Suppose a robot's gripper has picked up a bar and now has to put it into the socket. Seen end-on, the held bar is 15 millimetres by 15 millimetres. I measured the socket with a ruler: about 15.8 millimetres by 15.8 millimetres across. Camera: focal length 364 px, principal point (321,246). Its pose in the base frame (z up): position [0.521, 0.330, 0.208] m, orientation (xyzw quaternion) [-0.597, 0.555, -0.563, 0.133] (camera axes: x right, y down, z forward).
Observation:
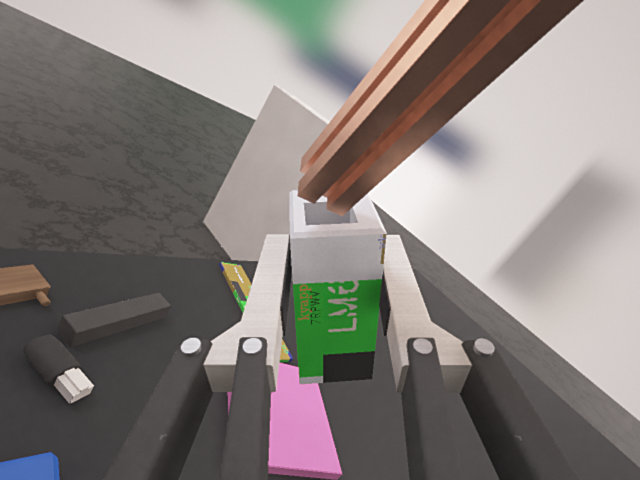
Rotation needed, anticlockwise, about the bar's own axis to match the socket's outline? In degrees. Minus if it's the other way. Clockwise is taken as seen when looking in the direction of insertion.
0.7

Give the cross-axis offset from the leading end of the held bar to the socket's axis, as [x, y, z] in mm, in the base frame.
[3.5, -2.8, 1.8]

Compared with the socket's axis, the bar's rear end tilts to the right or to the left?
Right

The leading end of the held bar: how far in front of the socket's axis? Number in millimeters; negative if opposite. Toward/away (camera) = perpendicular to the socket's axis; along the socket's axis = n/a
4.2

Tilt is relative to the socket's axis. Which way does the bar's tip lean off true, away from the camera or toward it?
Away

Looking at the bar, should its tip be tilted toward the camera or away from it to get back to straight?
toward

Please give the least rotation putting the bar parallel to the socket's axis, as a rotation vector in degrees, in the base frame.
[-26, 26, -17]
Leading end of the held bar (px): (321,186)
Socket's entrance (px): (329,212)
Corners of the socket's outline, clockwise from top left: (303,202), (350,200), (358,222), (305,225)
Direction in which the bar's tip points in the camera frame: [-0.53, 0.45, 0.72]
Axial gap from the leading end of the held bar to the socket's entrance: 10.4 mm
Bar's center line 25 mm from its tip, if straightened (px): (320,95)
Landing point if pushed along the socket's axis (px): (322,218)
